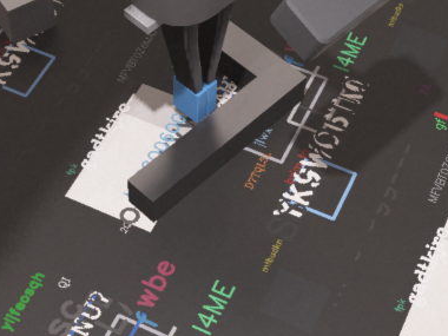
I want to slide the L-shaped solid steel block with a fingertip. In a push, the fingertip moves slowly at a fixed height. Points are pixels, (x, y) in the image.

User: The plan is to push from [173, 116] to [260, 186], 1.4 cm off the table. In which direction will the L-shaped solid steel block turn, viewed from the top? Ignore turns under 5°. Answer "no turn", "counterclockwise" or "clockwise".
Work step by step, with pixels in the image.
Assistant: In the image, it goes mostly right.
The center of mass is at [223, 108].
The push's line passes below the center of mass.
Pushing right, below the center of mass, turns it counterclockwise.
Answer: counterclockwise
